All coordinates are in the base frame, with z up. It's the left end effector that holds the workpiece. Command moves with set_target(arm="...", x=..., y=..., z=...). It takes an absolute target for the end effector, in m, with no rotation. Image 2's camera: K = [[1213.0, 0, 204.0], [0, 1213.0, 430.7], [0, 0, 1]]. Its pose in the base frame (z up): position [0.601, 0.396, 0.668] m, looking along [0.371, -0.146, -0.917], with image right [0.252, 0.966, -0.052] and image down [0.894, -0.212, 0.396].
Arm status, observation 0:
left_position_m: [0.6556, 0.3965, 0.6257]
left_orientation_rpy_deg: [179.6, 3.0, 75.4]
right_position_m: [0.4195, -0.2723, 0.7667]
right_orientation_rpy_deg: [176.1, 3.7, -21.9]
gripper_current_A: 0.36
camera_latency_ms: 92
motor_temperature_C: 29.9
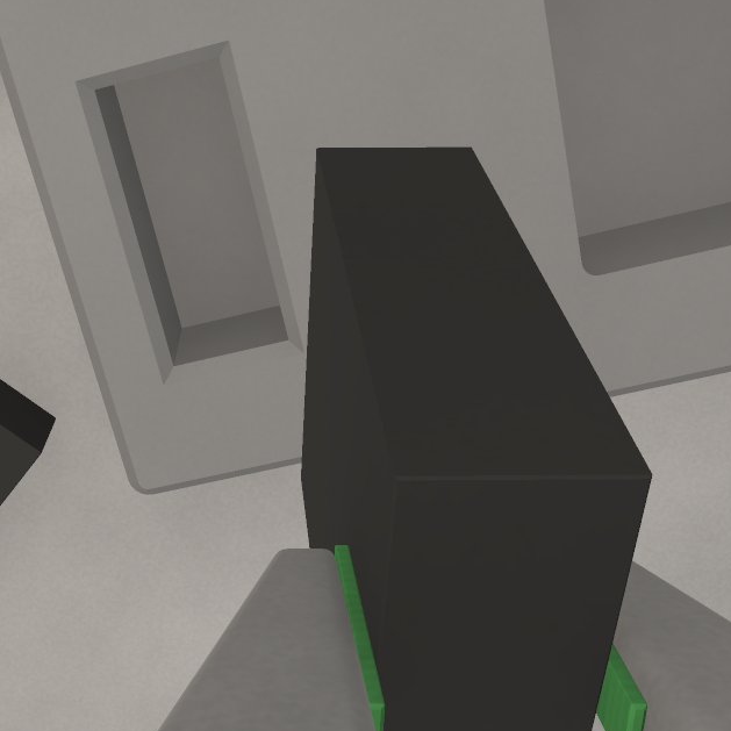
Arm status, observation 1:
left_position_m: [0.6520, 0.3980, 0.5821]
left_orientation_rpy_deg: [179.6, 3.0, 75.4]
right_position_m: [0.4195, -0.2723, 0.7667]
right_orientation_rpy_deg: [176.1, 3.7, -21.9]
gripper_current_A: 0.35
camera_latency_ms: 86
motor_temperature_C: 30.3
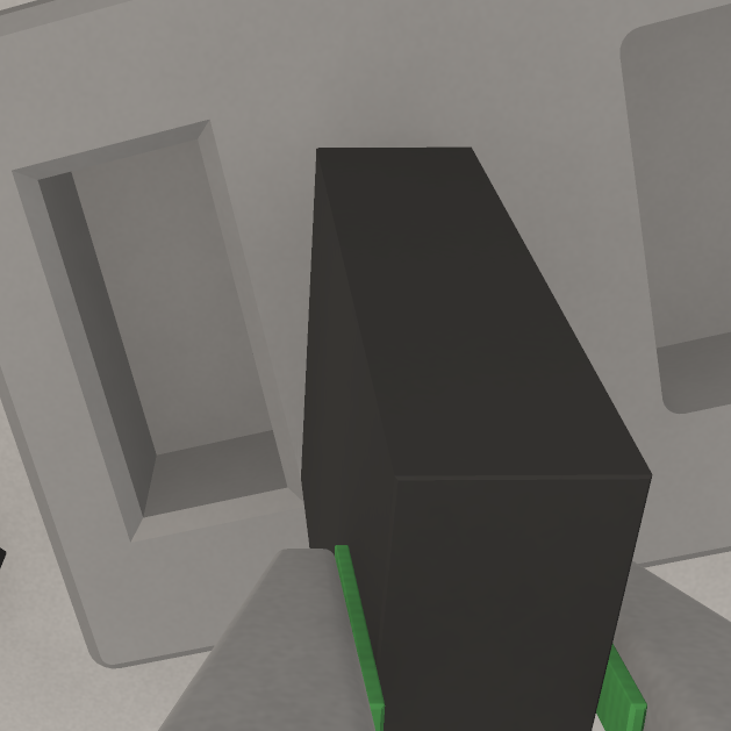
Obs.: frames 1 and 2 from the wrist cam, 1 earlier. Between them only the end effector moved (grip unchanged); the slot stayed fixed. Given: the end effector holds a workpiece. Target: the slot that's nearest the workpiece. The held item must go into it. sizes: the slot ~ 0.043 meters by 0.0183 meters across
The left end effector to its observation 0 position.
set_target(arm="left", x=0.6556, y=0.3965, z=0.6257)
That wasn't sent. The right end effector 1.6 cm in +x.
set_target(arm="right", x=0.4355, y=-0.2723, z=0.7667)
